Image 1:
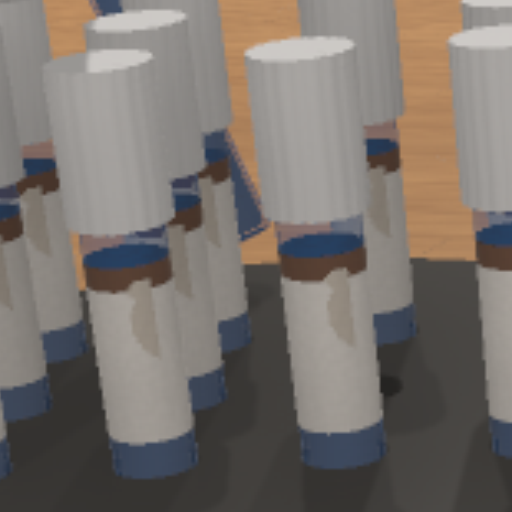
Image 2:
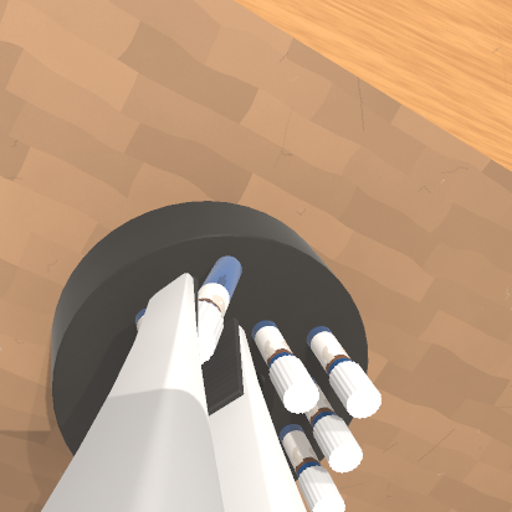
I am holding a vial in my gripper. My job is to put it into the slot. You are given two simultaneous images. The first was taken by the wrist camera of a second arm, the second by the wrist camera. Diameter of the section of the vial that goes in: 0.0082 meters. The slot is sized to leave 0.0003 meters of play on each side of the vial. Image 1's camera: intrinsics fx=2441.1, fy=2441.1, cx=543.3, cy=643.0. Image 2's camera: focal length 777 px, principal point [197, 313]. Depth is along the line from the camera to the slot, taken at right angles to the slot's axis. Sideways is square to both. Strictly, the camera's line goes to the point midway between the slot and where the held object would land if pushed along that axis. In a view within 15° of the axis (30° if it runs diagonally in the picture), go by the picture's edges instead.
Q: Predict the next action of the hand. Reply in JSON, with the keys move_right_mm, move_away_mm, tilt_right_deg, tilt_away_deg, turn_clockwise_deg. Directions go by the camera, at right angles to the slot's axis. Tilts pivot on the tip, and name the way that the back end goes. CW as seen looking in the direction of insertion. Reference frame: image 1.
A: {"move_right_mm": 11.6, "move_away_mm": -43.0, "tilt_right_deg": 19, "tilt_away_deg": -10, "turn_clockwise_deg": 0}
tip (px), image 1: [241, 239]
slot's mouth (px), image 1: [363, 388]
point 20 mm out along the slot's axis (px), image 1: [343, 202]
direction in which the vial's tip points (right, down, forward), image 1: [0.40, 0.87, 0.28]
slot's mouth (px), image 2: [251, 383]
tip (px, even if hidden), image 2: [228, 268]
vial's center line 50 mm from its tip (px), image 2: [204, 315]
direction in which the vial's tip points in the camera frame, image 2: [0.15, -0.27, 0.95]
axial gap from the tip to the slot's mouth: 5.5 mm
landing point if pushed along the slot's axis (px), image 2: [224, 262]
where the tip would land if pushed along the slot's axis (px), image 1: [246, 283]

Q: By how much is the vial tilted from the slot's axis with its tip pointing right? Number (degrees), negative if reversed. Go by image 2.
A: 12.3

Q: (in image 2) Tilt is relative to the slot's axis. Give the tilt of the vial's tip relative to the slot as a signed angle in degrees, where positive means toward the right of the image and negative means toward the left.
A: +12.3°
